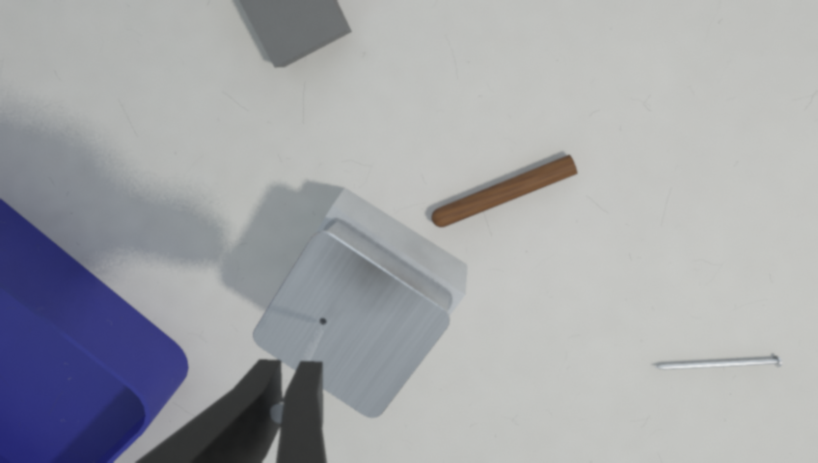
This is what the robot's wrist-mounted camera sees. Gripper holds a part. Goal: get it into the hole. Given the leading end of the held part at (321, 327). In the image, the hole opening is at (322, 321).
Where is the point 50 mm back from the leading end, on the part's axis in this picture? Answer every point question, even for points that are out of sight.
(293, 386)
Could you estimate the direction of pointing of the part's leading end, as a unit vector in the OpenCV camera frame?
[0.03, -0.22, 0.98]
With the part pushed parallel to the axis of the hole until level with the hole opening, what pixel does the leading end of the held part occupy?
(324, 322)
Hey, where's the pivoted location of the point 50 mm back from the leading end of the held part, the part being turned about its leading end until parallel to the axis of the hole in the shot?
(278, 390)
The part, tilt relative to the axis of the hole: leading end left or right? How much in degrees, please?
Left, 6°
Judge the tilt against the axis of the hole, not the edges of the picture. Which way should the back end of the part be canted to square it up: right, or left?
It should be canted left.
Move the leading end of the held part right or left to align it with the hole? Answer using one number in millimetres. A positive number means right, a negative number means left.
-1
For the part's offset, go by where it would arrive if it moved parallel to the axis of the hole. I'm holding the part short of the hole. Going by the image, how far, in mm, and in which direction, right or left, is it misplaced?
1 mm, right
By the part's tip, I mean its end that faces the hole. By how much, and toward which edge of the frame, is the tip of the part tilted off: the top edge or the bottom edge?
2° toward the bottom edge
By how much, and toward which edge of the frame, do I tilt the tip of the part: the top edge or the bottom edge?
2° toward the top edge
